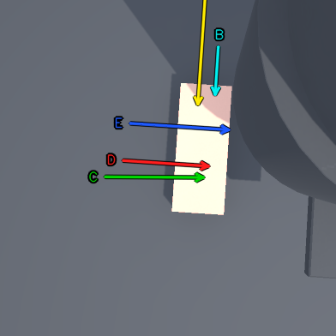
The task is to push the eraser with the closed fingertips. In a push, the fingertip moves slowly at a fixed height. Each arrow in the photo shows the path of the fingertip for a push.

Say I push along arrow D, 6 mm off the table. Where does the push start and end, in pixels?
From (123, 160) to (208, 166)

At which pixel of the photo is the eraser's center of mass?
(202, 149)

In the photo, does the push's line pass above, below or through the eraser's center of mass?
Below it

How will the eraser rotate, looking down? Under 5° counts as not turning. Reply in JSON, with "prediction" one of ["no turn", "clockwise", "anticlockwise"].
{"prediction": "anticlockwise"}
